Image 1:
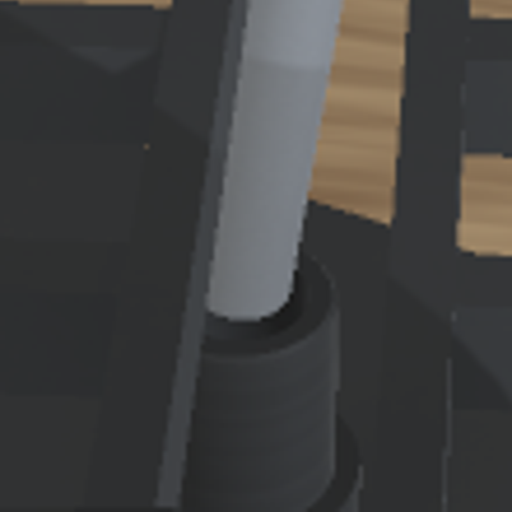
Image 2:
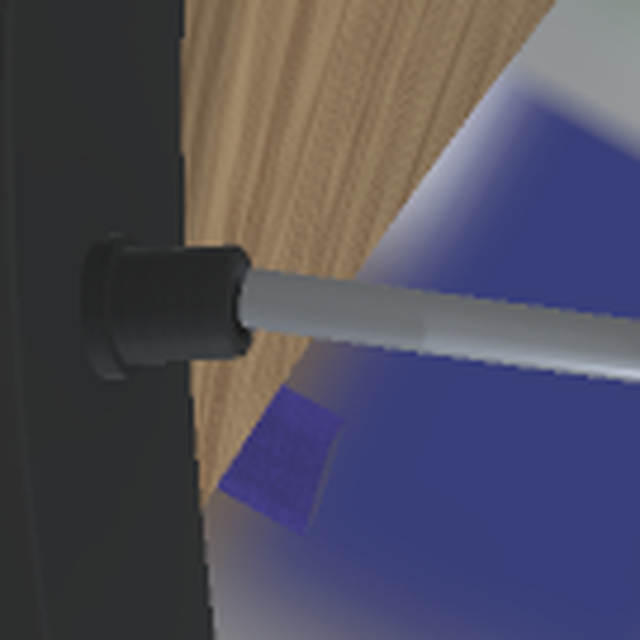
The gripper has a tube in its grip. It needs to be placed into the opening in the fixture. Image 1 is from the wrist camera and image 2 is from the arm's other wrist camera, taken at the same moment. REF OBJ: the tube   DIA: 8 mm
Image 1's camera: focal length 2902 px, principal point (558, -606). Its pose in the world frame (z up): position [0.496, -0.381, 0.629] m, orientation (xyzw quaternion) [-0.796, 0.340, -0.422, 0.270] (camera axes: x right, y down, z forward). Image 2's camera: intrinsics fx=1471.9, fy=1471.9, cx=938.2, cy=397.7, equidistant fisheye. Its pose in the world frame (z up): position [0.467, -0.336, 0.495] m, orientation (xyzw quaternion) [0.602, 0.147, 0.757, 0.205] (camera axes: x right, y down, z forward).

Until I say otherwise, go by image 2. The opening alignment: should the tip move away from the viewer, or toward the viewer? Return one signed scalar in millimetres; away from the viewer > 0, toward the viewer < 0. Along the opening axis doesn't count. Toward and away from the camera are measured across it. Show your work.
Image 2: tip at (249, 297), opening at (242, 301)
Image 1: tip at (240, 282), opening at (242, 296)
Let g be the gap along the axis, d the offset away from image 2's camera, and s the offset downward in image 2
s ≈ -0.5 mm
In image 2 it looks 0.9 mm out along the axis: 0.96 g + 0.28 d = 0.9
In image 1 it looks -0.2 mm across the axis (right is positive): 0.55 d + 0.83 s = -0.2
Solving: g = 0.8 mm, d = 0.4 mm
Answer: -0.4
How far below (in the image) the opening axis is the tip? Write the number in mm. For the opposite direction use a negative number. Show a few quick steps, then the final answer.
Tip at (249, 297), opening at (242, 301)
Gap along the axis ≈ 0.8 mm
Pushed straight in, it lands at (243, 297)
Its miss has a component of 4.0 px toward the top of the picture
Scale that way ≈ 7.61 px/mm
Offset = 4.0 / 7.61 = 0.5 mm
Answer: -0.5
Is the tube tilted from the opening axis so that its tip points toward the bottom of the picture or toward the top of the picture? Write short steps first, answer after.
Tip at (249, 297)
50 mm back along its center line: (615, 348)
If it were straight, that would be at (619, 285)
The difference has a component of 62.5 px toward the bottom of the picture
At about 7.7 px/mm, that's 62.5 / 7.7 = 8.1 mm
Its tail end leans asin(8.1 / 50) = 9° that way, so its tip points toward the top of the picture
Answer: up
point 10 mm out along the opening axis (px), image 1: (242, 190)
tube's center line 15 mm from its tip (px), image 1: (265, 135)
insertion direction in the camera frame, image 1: [-0.04, 0.93, 0.36]
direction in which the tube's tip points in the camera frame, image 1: [-0.18, 0.88, 0.44]
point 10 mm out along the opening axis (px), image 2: (313, 299)
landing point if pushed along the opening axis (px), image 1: (240, 290)
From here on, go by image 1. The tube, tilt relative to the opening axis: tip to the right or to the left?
left
